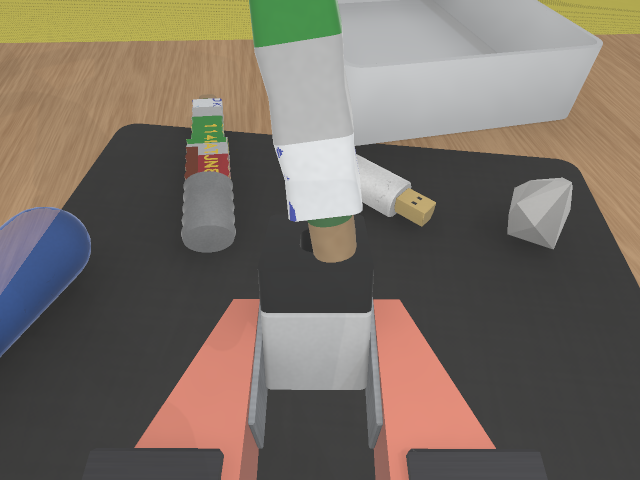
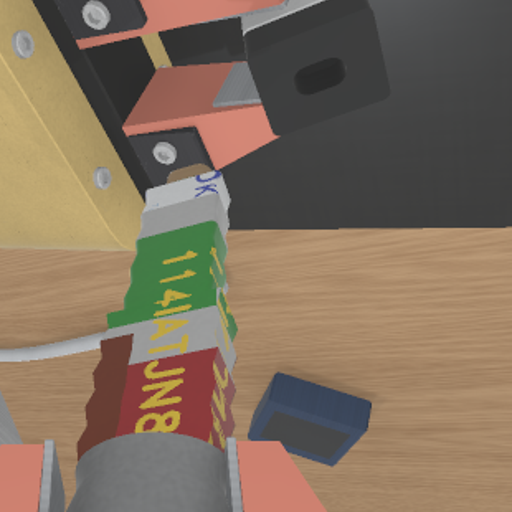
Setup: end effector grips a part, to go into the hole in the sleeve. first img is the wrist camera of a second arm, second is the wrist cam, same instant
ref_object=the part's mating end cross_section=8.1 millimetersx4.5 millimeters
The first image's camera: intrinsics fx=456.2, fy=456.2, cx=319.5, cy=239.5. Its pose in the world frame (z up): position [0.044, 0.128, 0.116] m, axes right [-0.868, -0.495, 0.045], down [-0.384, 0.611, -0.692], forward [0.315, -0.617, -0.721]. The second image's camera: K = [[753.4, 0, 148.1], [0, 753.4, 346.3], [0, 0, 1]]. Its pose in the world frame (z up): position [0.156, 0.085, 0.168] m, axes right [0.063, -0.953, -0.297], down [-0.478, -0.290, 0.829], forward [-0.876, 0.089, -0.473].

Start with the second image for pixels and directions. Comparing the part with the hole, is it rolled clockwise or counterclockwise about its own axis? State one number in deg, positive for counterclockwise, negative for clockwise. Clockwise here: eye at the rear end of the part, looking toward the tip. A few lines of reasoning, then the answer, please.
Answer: Across its tip, its midline runs from (169, 183) to (211, 171)
Matched to the hole, that would run from (169, 184) to (211, 171)
So it's rolled about 2° clockwise
Final answer: -2
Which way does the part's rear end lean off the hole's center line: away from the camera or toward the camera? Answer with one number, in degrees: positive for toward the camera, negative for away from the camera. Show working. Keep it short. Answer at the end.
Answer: If it were straight, the part would be seen about 37° from end-on
It's seen about 30° from end-on
Its rear end leans 37 - 30 = 7° toward the camera, so its tip points away from the camera
Final answer: 7
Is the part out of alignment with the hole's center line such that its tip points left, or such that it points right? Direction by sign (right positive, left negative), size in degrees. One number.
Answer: 4
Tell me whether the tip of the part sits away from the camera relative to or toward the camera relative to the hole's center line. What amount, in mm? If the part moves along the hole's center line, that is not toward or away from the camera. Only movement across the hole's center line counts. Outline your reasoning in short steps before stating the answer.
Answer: The second image: tip at (190, 177), hole at (319, 76)
The first image: tip at (335, 243), hole at (316, 239)
Let g be the gap along the axis, d the offset away from the second image's camera, and s the offset to the right in the second image
s ≈ -23.8 mm
In the second image it looks 8.9 mm out along the axis: 0.53 g + 0.84 d + 0.14 s = 8.9
In the first image it looks -0.4 mm out along the axis: 0.89 g - 0.09 d + 0.44 s = -0.4
Solving: g = 12.0 mm, d = 7.0 mm
Final answer: Away, 7.0 mm
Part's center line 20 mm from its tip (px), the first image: (304, 42)
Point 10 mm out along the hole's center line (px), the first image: (316, 182)
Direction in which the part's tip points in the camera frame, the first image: [0.15, 0.87, 0.48]
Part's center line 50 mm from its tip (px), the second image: (163, 385)
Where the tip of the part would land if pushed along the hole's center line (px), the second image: (188, 136)
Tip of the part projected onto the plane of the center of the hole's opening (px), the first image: (333, 333)
